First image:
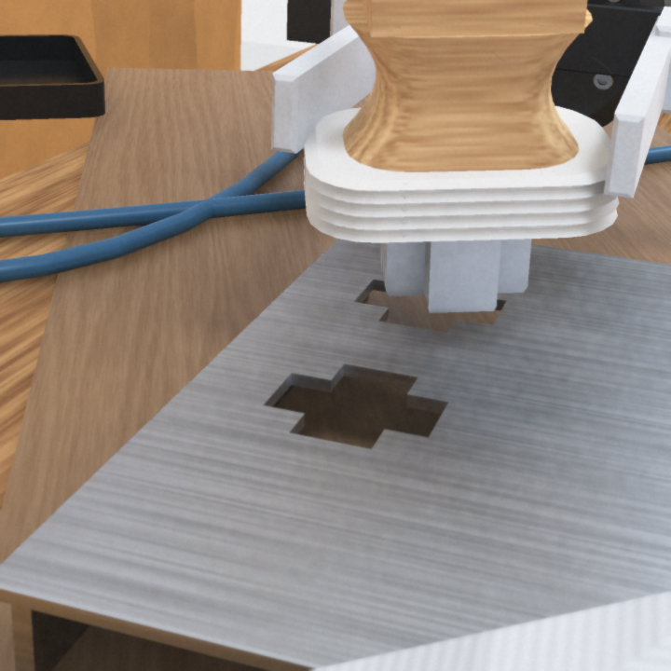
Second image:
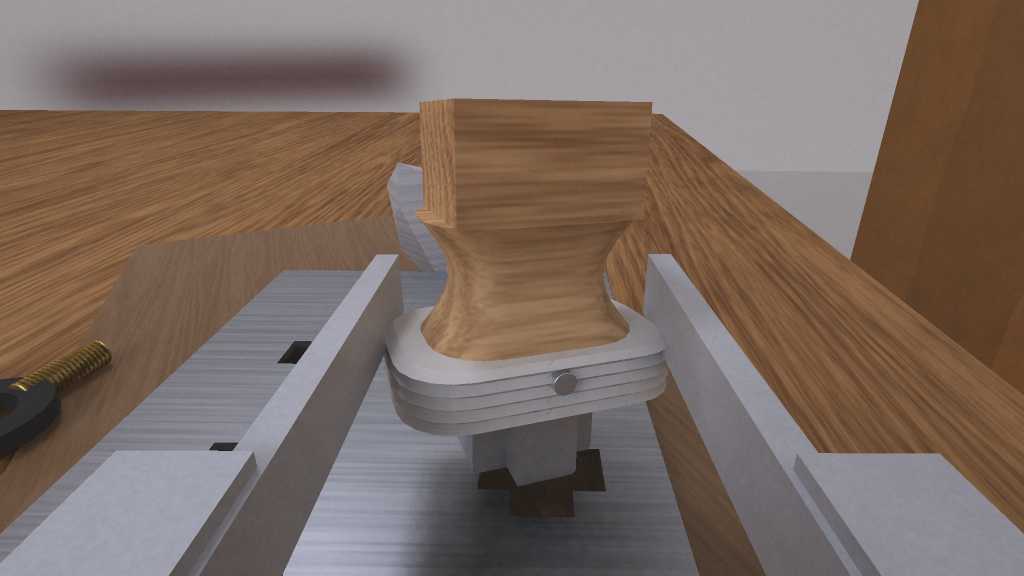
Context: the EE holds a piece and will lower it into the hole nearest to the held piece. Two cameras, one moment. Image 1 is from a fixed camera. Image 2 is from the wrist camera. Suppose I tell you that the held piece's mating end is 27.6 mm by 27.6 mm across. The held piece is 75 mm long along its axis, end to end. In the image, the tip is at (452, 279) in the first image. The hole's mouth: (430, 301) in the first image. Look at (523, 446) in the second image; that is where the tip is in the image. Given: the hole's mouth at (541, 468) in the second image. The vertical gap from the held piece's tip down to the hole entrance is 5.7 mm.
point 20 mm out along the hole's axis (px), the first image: (438, 206)
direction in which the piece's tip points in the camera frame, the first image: [0.00, 0.86, 0.51]
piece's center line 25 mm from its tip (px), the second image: (524, 345)
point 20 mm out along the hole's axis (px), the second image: (542, 396)
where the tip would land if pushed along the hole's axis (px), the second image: (523, 465)
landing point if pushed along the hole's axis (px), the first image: (449, 306)
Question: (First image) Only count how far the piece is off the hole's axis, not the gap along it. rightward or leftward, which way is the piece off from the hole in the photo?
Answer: rightward
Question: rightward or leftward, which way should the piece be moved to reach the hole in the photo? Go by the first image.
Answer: leftward
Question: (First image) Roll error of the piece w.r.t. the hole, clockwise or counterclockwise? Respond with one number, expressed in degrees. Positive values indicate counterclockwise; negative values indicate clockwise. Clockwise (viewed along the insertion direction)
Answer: 22
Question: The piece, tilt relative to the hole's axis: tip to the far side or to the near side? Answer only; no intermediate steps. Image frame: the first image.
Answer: far side
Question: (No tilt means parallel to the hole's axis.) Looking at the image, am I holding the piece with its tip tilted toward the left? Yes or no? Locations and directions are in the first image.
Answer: No
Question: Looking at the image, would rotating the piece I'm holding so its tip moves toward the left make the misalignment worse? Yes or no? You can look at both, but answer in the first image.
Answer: No
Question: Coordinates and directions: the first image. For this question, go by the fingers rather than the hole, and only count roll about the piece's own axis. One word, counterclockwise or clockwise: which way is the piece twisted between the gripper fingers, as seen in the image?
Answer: counterclockwise
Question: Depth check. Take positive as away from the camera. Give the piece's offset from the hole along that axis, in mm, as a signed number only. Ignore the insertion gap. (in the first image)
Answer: -2
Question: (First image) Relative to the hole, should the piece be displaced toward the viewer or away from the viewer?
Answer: Away from the viewer
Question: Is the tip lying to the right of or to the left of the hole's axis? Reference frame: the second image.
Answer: left
